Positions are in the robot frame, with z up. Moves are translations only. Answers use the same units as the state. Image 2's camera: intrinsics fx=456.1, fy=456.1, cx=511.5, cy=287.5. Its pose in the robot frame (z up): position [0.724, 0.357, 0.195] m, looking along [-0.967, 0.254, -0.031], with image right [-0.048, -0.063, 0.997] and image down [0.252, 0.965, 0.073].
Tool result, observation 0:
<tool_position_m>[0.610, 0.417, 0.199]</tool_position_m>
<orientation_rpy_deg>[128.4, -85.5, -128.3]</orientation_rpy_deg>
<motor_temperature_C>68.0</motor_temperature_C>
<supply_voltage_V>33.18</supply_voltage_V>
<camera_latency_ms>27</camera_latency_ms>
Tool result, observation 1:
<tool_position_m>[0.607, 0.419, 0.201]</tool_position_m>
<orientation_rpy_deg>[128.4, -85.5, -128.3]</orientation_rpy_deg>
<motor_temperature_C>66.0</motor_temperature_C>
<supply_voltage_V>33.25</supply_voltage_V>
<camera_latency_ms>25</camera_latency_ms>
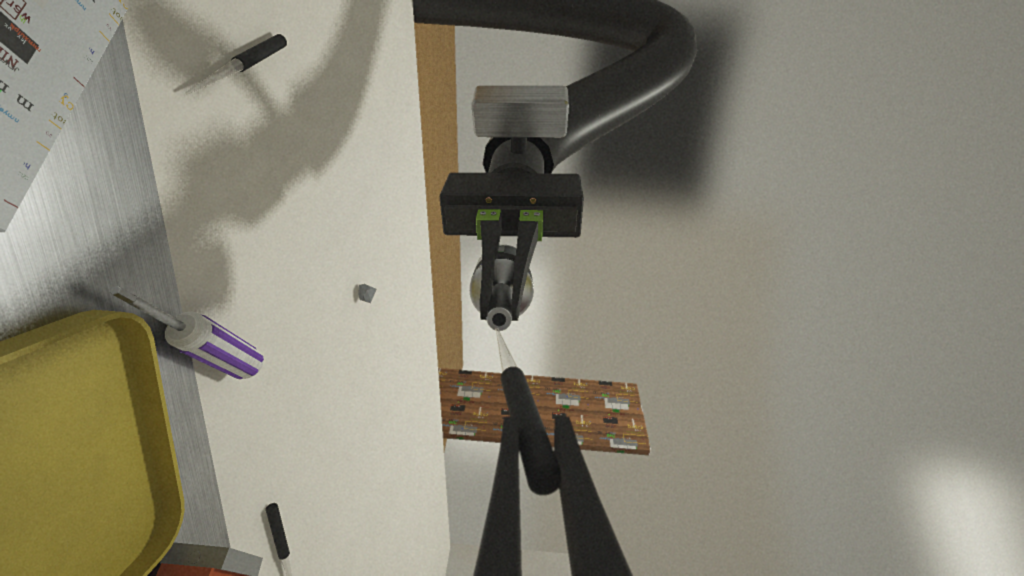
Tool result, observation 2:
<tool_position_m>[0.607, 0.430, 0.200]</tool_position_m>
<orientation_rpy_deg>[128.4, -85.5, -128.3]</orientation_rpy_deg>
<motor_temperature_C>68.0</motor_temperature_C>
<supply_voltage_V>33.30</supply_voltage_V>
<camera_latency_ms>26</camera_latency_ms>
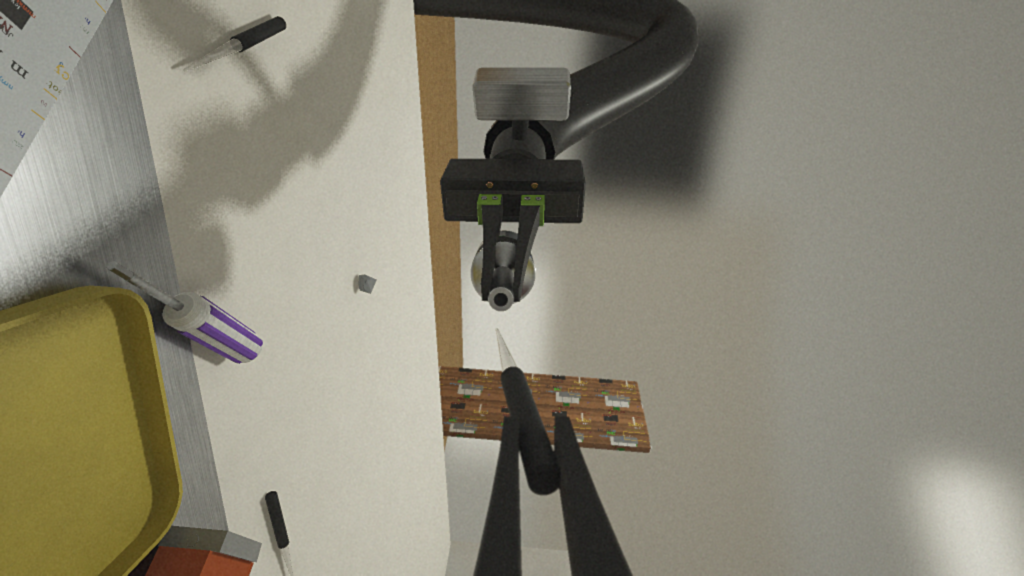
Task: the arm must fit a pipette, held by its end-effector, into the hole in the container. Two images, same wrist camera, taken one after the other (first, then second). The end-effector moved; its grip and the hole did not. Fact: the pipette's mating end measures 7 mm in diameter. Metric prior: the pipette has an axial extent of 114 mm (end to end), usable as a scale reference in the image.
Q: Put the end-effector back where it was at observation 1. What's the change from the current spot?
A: [0.000, -0.011, 0.001]
